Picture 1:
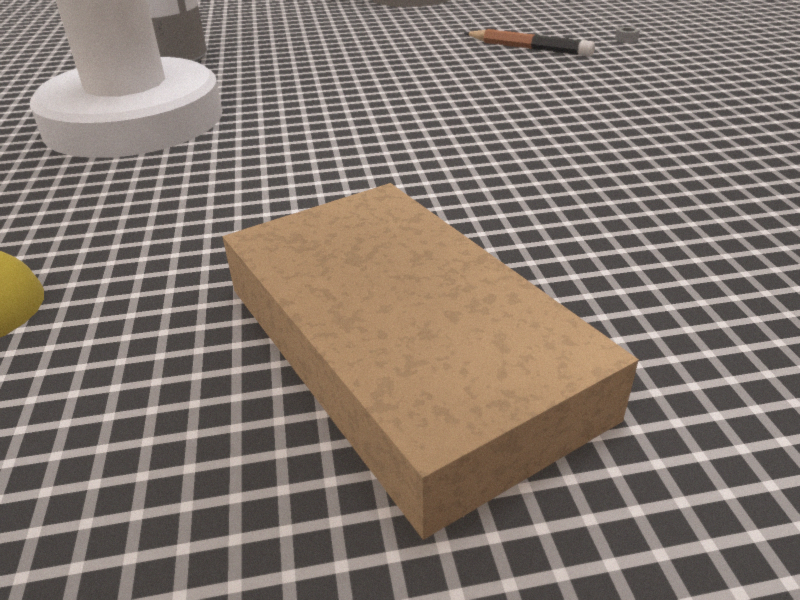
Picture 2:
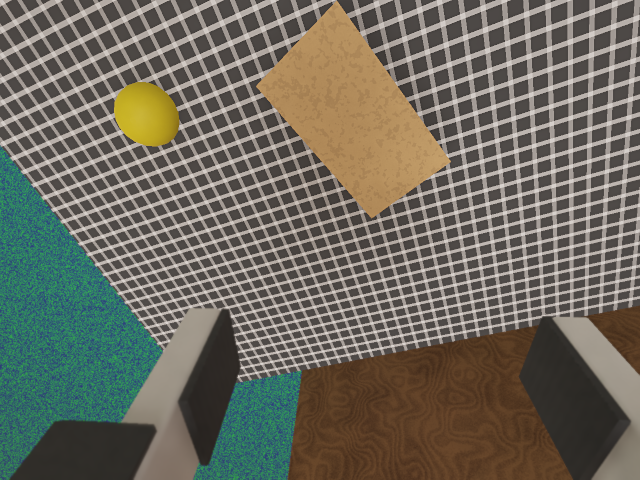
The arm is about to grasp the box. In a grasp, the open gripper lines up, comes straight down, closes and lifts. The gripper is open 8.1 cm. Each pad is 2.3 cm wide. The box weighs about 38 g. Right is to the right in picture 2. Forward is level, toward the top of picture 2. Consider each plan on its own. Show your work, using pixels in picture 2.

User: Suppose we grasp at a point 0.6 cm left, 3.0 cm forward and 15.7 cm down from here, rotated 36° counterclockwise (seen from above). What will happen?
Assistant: Open fingertips: [302, 160] and [408, 81]
Their height above the table: 1.3 cm
Way in: clear.
The fingers overlap it by 0.9 cm from their tips.
Width at the pads: 6.3 cm
Once gripped, the pads press on it head-on.
Weight: about 38 g
Center of mass: [356, 122], 0.1 cm horizontally from the middle of where it's gripped
The pads can hold that.
Answer: It's held firmly, and lifts cleanly.

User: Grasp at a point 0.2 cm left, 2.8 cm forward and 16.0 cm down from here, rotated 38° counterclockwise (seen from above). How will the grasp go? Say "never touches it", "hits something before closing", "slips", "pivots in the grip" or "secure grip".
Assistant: Open fingertips: [310, 162] and [411, 81]
Their height above the table: 0.9 cm
Way in: clear.
The fingers overlap it by 1.2 cm from their tips.
Width at the pads: 6.2 cm
Once gripped, the pads press on it head-on.
Weight: about 38 g
Center of mass: [356, 122], 0.2 cm horizontally from the middle of where it's gripped
The pads can hold that.
Answer: secure grip

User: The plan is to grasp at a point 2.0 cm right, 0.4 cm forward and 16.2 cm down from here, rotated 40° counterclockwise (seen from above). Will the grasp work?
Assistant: Open fingertips: [342, 197] and [440, 122]
Their height above the table: 0.8 cm
Way in: clear.
The fingers overlap it by 1.4 cm from their tips.
Width at the pads: 6.2 cm
Once gripped, the pads press on it head-on.
Weight: about 38 g
Center of mass: [356, 122], 3.6 cm horizontally from the middle of where it's gripped
The pads can hold that.
Answer: Yes

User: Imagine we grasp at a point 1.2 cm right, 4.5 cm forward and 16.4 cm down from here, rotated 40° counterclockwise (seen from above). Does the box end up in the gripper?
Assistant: Open fingertips: [331, 139] and [436, 49]
Their height above the table: 0.6 cm
Way in: a finger hits the box at [340, 160].
Answer: No.
